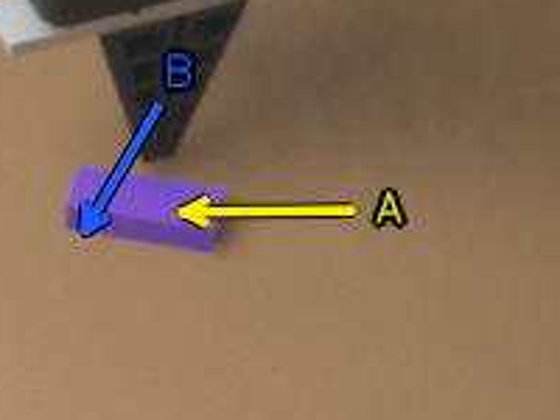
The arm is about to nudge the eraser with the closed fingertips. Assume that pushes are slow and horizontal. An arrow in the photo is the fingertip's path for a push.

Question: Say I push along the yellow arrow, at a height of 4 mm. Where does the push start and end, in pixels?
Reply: From (351, 210) to (183, 212)

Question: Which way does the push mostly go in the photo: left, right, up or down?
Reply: left

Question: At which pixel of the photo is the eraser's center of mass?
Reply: (145, 209)

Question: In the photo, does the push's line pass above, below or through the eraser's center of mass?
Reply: Through it

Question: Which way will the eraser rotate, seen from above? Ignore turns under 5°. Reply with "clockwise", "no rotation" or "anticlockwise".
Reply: no rotation
